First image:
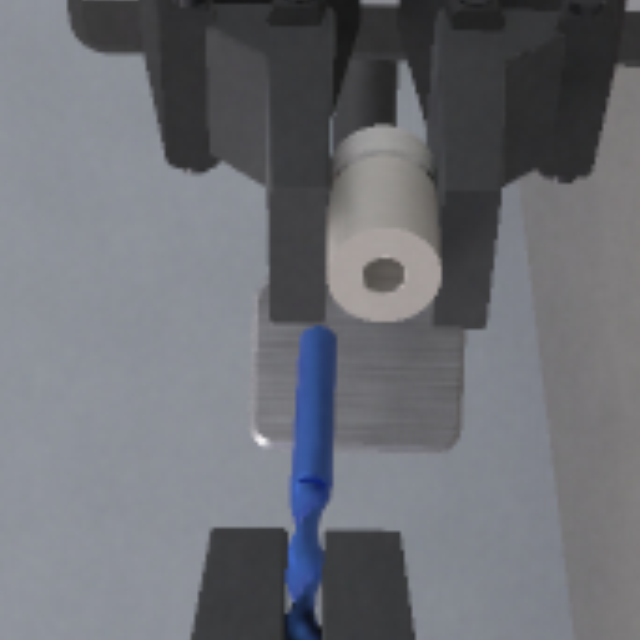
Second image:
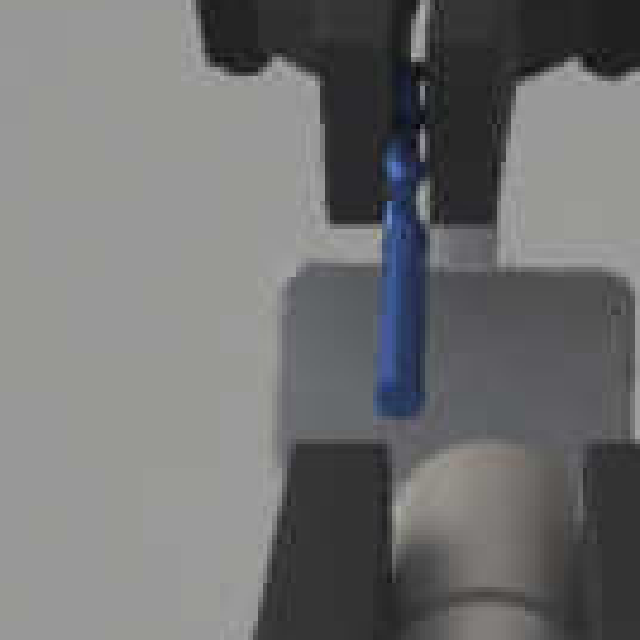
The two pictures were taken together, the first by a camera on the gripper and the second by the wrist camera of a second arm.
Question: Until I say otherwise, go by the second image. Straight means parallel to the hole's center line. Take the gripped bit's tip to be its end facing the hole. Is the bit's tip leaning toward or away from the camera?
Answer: It's leaning toward the camera.
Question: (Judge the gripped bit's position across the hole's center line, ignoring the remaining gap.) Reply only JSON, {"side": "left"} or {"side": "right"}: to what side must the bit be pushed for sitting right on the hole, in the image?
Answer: {"side": "right"}
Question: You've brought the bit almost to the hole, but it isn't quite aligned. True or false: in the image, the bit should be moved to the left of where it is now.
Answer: False
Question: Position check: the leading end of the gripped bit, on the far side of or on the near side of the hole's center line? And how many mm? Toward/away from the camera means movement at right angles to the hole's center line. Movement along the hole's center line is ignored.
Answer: 4.7 mm to the far side
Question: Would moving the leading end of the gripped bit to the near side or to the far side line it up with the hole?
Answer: Near side
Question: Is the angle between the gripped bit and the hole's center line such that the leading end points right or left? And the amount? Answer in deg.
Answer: 1° right
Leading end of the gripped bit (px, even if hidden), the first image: (318, 339)
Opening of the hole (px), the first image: (384, 276)
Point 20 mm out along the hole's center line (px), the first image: (387, 381)
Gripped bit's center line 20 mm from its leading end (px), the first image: (313, 451)
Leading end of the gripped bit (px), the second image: (398, 403)
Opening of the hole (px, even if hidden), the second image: (489, 511)
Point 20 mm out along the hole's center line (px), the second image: (493, 349)
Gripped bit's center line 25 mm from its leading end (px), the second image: (405, 241)
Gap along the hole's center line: 18.1 mm
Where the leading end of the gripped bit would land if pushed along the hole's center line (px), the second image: (388, 550)
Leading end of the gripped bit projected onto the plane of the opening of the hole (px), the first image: (320, 245)
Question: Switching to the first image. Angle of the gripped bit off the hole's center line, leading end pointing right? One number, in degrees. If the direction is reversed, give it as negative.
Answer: +1
